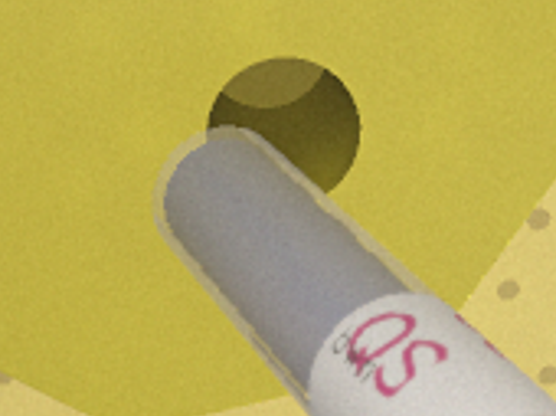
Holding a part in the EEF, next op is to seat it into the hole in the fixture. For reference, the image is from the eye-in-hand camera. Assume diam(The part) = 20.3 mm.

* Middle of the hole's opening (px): [283, 134]
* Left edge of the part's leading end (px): [157, 210]
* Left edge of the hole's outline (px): [207, 145]
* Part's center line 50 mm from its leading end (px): [364, 347]
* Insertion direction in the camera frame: [-0.03, -0.53, 0.85]
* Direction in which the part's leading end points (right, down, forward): [-0.35, -0.52, 0.78]
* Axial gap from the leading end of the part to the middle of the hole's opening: 22.0 mm
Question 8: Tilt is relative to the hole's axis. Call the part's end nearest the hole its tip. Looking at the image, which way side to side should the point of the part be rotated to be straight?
Right
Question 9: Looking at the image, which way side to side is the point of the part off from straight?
Left
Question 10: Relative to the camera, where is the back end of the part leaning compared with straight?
Away from the camera
